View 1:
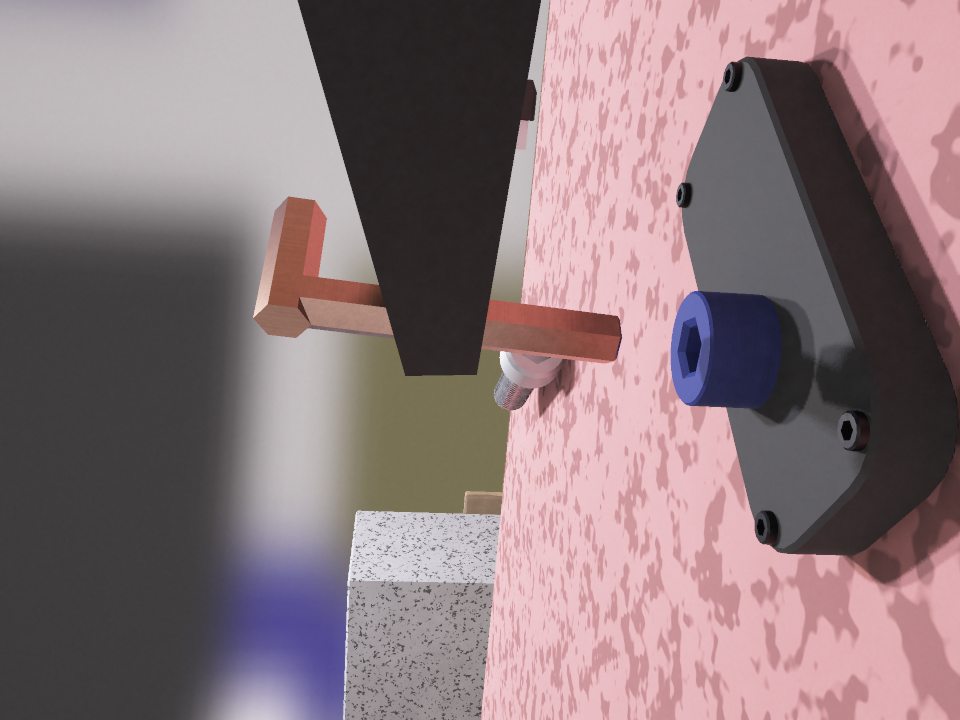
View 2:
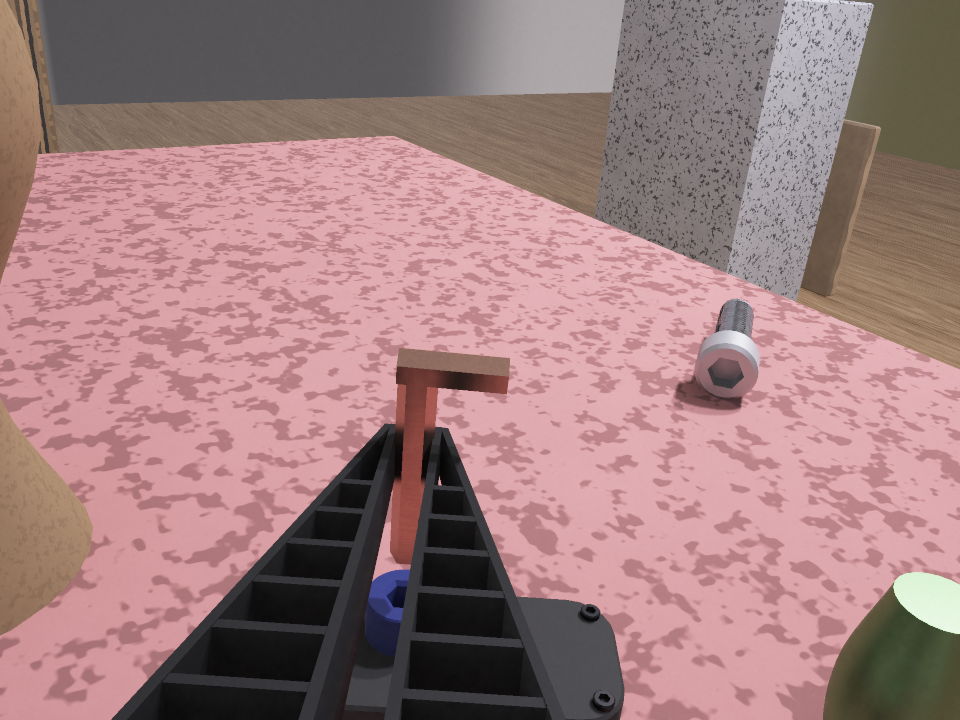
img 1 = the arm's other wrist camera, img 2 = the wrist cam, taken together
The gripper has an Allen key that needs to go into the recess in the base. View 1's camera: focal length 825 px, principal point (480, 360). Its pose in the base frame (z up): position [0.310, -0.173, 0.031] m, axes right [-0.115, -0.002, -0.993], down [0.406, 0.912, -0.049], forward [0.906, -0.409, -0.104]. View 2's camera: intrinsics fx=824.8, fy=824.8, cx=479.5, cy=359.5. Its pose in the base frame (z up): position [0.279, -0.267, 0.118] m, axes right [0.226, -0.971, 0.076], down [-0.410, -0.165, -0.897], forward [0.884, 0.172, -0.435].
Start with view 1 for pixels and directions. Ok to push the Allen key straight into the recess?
No. Tilt the Allen key's rear end 4 deg toward the bottom of the picture and 4 deg to the far side, pivoting on its tip. Move the Allen key 1 mm toward the bottom of the picture. Then guide it straight in.

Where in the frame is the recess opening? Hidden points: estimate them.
(688, 348)

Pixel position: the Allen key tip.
(614, 340)

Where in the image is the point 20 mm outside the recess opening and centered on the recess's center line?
(561, 341)

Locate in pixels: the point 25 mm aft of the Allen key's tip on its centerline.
(453, 320)

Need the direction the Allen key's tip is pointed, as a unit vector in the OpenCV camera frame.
[0.98, 0.11, 0.17]

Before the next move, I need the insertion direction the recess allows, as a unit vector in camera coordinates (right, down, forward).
[0.99, 0.05, 0.10]

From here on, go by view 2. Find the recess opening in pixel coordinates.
(404, 594)

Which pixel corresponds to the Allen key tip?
(407, 554)

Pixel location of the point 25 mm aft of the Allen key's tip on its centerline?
(412, 466)

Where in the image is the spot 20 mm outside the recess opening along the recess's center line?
(407, 523)

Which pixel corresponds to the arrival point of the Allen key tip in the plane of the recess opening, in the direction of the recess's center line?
(405, 595)

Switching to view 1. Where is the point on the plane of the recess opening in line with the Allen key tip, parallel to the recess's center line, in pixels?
(689, 344)

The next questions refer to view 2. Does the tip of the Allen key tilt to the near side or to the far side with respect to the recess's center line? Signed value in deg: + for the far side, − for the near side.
5

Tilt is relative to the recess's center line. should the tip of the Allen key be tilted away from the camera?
no
